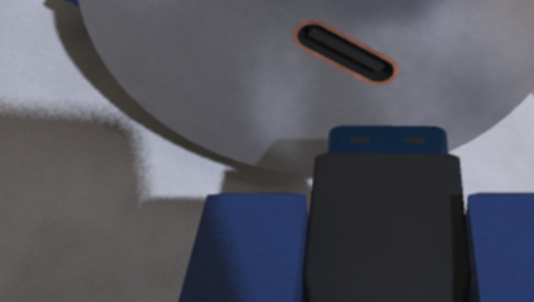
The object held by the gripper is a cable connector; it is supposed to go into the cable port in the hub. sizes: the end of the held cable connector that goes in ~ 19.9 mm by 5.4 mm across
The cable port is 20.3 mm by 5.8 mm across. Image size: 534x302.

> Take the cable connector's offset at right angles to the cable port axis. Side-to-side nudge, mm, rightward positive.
-7.2 mm

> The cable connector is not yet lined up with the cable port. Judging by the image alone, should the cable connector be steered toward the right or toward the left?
Toward the left

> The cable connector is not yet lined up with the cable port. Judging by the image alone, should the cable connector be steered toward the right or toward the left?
Toward the left

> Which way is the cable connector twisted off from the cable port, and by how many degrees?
Counterclockwise, 36°

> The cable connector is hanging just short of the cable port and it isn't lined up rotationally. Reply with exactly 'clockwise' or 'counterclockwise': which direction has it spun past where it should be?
counterclockwise

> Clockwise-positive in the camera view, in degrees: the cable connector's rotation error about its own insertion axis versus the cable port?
-36°

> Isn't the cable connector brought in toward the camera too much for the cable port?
No

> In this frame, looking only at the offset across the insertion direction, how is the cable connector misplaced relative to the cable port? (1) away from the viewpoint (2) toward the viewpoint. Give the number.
1

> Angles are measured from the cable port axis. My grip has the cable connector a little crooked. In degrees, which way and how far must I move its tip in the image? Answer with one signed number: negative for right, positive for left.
2°

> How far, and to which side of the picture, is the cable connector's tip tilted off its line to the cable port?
2° to the right

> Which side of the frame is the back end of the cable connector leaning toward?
Left

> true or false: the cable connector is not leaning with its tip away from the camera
true

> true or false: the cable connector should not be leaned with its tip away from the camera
false
